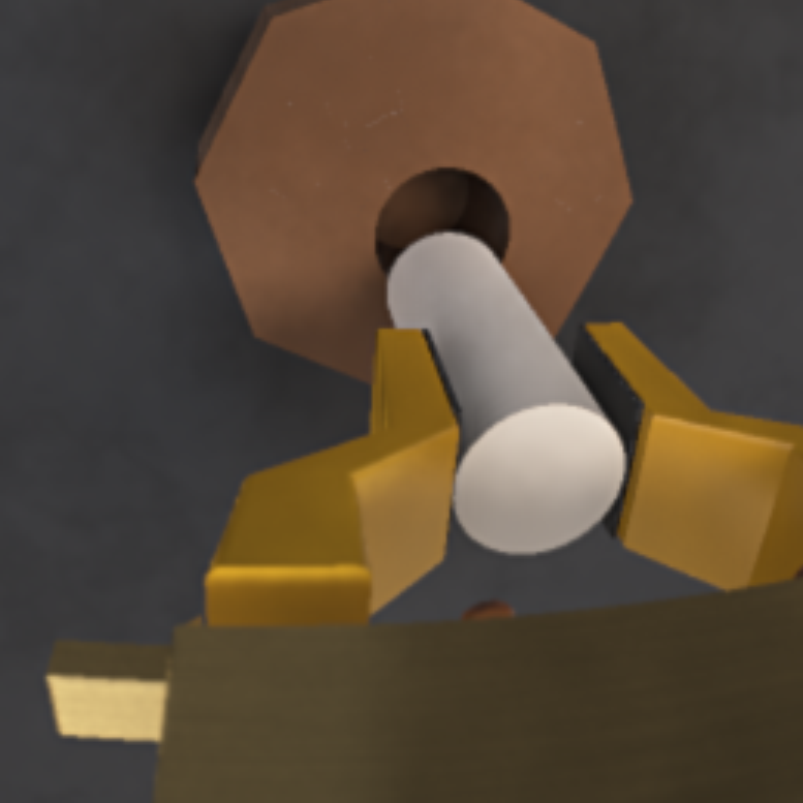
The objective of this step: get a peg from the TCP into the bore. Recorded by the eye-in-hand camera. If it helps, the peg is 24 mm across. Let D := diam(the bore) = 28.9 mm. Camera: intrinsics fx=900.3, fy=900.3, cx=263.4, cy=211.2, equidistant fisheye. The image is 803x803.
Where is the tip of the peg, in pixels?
[445, 289]

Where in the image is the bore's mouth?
[443, 235]

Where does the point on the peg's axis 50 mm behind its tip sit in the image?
[505, 410]

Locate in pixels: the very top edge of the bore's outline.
[447, 167]

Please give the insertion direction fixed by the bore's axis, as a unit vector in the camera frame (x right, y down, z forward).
[-0.04, -0.29, 0.96]

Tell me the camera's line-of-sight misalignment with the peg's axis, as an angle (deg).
24°

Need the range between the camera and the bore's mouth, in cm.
18.5 cm

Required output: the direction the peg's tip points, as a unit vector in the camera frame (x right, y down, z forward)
[0.00, -0.29, 0.96]

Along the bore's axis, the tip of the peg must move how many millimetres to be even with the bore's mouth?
5.9 mm

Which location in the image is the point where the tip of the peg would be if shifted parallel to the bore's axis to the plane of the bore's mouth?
[438, 279]

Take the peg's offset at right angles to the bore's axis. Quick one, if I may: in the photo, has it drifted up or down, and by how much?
Down, 9.4 mm

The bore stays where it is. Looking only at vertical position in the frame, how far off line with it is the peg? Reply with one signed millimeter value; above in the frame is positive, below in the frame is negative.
-9.4 mm

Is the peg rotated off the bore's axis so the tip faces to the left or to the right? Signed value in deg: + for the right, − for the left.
2

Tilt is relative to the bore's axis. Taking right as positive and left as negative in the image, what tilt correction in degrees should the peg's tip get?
-2°

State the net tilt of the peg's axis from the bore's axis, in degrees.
2°
